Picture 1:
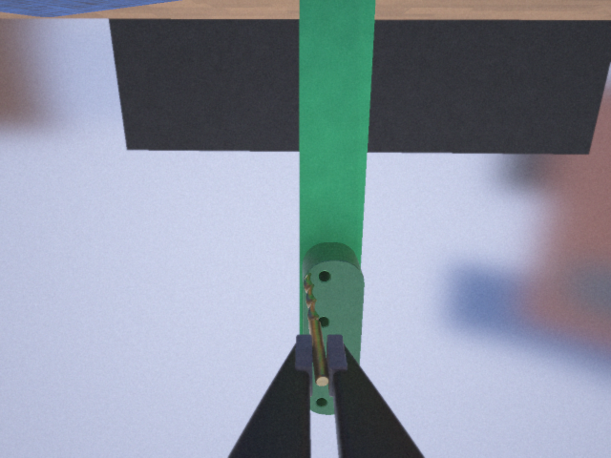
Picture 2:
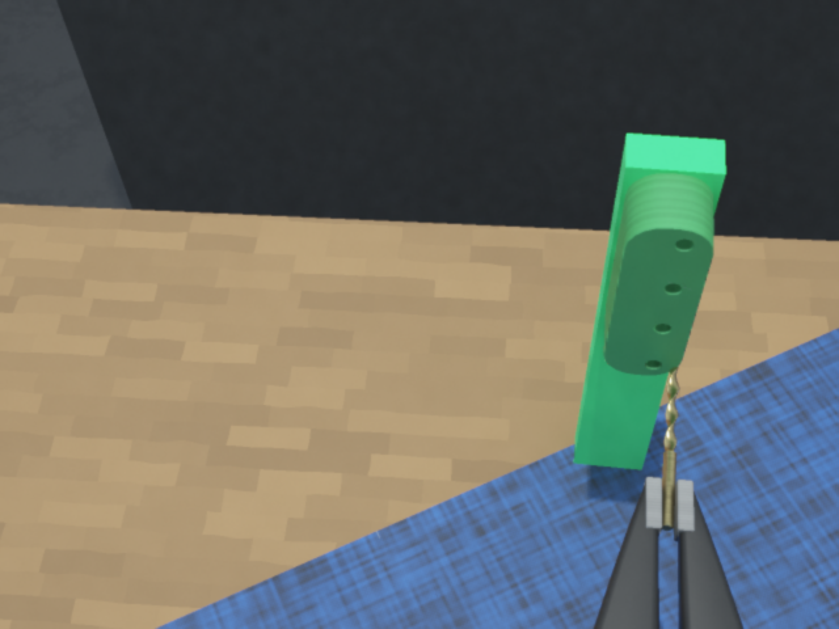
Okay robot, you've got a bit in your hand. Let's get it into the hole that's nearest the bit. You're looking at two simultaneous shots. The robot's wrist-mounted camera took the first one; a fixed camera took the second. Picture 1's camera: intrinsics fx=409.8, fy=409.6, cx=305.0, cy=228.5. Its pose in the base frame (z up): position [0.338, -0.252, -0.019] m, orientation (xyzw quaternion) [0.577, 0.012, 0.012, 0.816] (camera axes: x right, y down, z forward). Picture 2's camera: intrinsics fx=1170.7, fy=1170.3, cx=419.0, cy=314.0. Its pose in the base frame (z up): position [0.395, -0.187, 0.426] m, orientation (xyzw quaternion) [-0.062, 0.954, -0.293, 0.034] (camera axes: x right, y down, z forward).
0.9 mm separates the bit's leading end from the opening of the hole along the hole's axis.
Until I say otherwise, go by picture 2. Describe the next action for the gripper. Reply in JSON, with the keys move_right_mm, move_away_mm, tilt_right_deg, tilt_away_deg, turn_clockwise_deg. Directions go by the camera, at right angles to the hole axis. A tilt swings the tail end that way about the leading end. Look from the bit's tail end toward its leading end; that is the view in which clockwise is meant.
{"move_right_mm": -7.3, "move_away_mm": -1.5, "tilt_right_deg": 2, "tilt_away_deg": 4, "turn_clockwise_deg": 0}
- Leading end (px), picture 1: [308, 276]
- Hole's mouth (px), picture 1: [324, 276]
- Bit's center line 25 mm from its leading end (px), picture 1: [312, 308]
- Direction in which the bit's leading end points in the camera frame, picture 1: [-0.06, -0.39, 0.92]
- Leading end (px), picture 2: [674, 369]
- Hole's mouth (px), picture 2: [653, 364]
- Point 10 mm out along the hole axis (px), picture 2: [653, 388]
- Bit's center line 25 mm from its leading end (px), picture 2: [671, 427]
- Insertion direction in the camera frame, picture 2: [0.12, -0.82, 0.56]
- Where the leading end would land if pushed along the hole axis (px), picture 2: [674, 367]
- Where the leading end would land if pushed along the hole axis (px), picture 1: [308, 275]

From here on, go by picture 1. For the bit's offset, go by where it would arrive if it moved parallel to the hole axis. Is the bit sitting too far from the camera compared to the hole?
No
